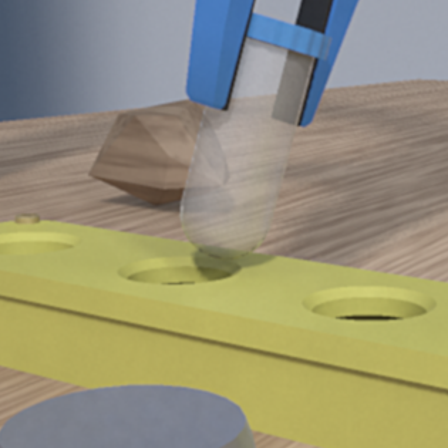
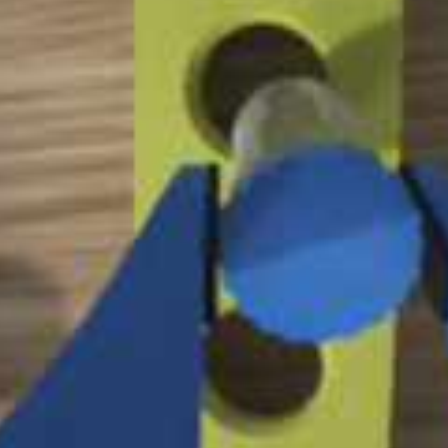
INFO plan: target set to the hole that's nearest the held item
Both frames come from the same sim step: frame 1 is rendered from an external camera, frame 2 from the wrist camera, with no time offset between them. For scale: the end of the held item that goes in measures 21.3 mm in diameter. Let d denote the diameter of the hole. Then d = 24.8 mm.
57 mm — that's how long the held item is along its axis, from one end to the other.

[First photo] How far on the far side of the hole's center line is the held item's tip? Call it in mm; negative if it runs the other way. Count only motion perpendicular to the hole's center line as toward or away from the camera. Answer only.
0.9
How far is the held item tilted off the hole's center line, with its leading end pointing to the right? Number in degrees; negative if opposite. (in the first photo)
-15
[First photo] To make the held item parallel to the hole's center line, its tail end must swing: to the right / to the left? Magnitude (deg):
Left, 15°
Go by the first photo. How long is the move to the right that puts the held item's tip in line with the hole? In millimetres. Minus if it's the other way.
-8.4
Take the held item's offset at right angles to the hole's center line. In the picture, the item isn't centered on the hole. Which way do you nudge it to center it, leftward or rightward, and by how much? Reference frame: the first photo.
Leftward, 8.4 mm
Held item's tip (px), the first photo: (215, 256)
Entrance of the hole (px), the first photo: (180, 269)
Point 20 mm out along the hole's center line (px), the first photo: (176, 185)
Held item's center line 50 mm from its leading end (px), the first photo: (268, 49)
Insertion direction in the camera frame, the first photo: [-0.02, 0.96, 0.27]
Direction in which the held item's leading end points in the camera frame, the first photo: [-0.28, 0.94, 0.19]
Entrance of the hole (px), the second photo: (260, 89)
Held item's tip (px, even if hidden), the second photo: (292, 123)
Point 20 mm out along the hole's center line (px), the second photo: (241, 98)
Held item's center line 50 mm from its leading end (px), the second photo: (316, 231)
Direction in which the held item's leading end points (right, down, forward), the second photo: [0.00, -0.31, 0.95]
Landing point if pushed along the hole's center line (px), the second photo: (294, 121)
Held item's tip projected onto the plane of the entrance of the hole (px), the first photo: (215, 268)
